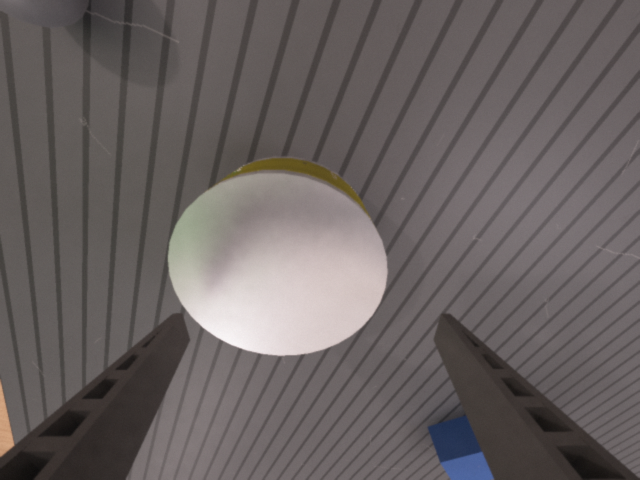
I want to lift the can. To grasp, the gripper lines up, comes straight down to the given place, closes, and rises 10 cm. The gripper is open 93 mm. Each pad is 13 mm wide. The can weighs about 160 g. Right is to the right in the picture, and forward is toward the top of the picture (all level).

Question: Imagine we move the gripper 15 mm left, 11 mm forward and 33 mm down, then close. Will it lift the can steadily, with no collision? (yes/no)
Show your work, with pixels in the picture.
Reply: Open fingertips: [180, 255] and [381, 257]
Their height above the table: 15 mm
Way in: clear.
The fingers overlap it by 20 mm from their tips.
Width at the pads: 84 mm
Once gripped, the pads press on it head-on.
Weight: about 160 g
Center of mass: [284, 258], 0 mm horizontally from the middle of where it's gripped
The pads can hold that.
Answer: yes

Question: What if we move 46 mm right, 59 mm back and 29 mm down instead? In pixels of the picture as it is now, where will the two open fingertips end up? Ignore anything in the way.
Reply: [314, 363] and [473, 362]

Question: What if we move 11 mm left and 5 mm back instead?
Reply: [160, 336] and [406, 336]

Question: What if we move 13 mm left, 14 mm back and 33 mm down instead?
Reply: [195, 298] and [378, 299]

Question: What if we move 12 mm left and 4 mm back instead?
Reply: [156, 336] and [403, 335]

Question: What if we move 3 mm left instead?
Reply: [179, 327] and [430, 327]

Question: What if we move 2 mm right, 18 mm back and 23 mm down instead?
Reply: [222, 317] and [414, 318]
